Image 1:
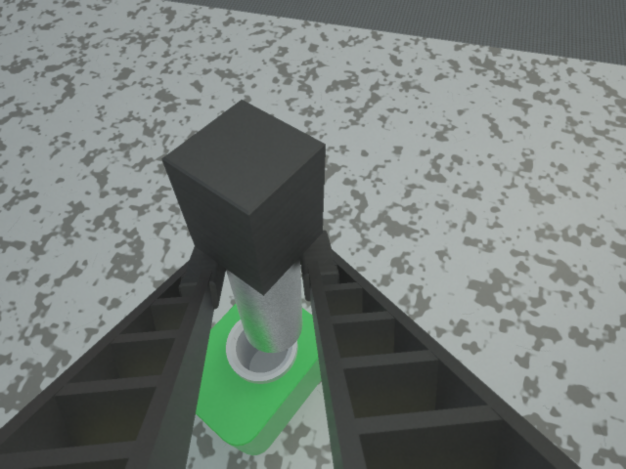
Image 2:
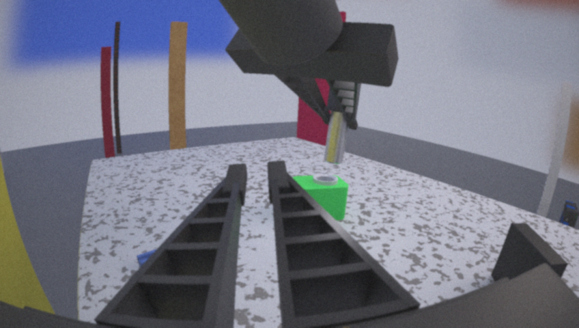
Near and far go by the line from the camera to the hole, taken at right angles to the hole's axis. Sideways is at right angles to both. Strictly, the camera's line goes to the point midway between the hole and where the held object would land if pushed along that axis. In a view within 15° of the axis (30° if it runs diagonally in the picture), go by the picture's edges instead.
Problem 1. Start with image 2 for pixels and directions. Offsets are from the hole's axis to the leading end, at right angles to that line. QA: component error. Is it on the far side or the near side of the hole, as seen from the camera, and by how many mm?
Near side, 3 mm

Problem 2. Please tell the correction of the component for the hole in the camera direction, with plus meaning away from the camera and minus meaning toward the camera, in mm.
+3 mm

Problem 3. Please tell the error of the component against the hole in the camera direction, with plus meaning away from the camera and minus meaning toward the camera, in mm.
-3 mm

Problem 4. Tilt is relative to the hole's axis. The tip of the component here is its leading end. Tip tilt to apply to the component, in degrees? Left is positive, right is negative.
-4.3°

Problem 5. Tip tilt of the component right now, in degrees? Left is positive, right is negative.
+4.3°

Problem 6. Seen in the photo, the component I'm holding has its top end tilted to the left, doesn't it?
No

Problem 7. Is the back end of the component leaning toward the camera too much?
No

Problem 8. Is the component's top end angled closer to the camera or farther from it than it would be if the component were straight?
It's angled farther from the camera.

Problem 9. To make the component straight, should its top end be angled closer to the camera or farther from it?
It should be angled closer to the camera.

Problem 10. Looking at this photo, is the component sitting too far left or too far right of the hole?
It's sitting too far right.
